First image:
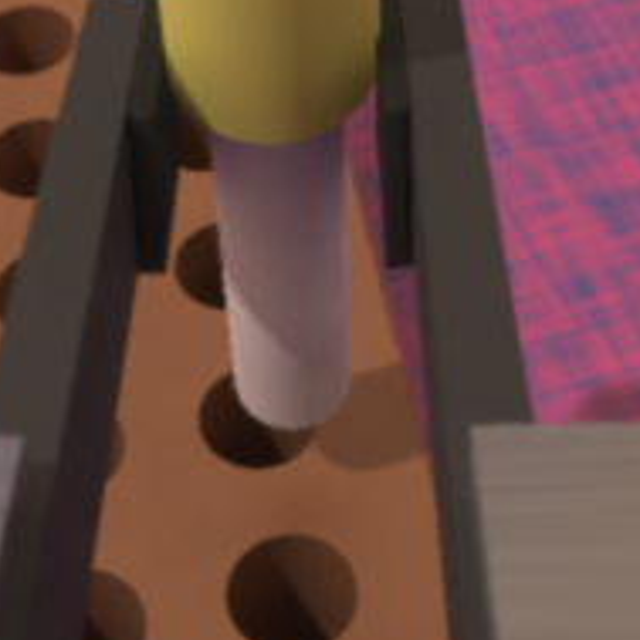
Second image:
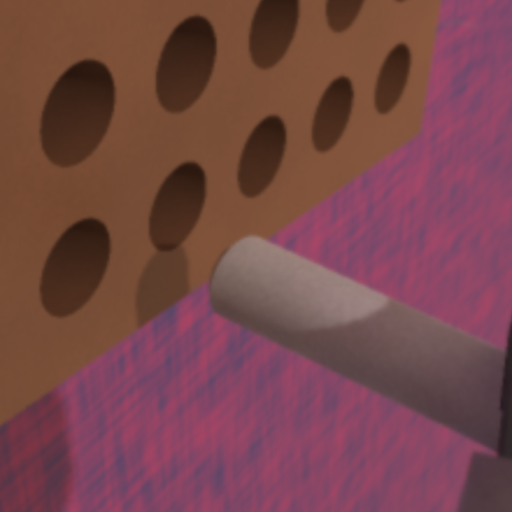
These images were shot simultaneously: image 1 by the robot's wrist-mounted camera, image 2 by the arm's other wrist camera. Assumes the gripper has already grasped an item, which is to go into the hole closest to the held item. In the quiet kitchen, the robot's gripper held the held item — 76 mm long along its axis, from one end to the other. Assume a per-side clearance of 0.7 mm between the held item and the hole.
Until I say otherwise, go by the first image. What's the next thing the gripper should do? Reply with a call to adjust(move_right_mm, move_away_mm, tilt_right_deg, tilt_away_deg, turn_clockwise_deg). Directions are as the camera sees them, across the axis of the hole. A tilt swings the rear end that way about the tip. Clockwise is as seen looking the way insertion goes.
adjust(-3.7, 4.7, 0, 7, 0)
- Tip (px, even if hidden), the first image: (293, 383)
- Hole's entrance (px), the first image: (258, 416)
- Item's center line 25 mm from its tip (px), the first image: (284, 245)
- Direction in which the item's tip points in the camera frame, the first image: [0.04, 0.69, 0.73]
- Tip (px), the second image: (230, 272)
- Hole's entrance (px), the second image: (178, 206)
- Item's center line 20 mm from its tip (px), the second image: (355, 332)
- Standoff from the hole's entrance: 12.0 mm
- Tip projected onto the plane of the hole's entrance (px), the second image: (153, 241)
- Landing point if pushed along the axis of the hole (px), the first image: (297, 452)
